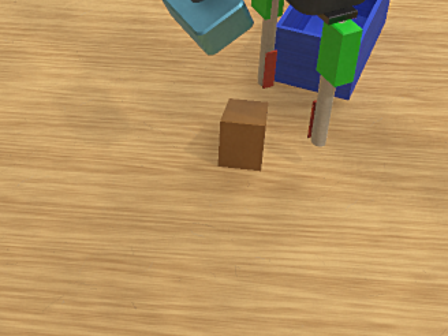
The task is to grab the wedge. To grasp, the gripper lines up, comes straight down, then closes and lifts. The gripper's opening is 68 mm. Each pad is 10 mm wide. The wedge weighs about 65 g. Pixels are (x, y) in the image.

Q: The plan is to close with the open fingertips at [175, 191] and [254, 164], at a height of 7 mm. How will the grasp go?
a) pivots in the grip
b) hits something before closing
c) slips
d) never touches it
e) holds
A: b
